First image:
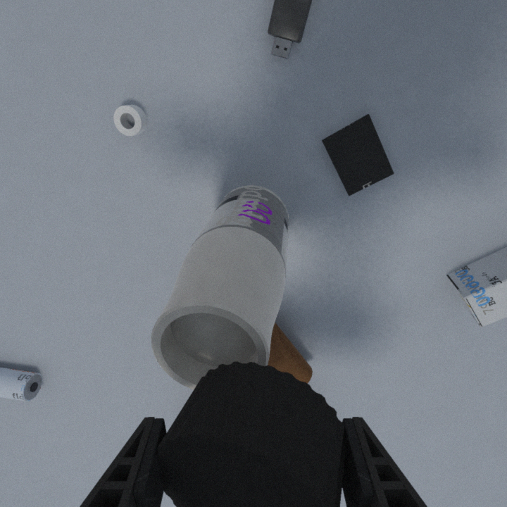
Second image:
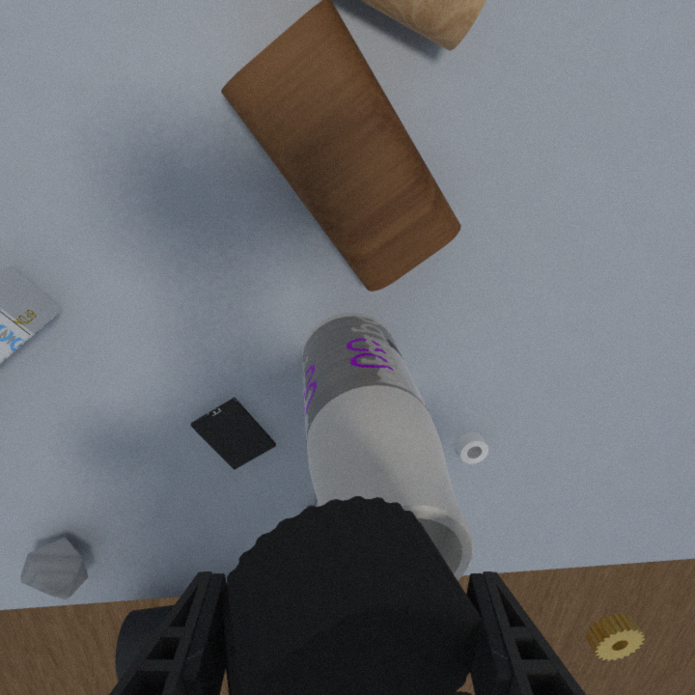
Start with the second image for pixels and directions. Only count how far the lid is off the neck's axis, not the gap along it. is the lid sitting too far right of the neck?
no
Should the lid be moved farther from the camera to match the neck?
Yes
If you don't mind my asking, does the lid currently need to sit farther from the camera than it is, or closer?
farther
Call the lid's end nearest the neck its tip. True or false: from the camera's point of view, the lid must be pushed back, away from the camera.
True
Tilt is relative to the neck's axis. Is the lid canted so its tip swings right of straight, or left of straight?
Left
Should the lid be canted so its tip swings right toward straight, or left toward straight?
Right
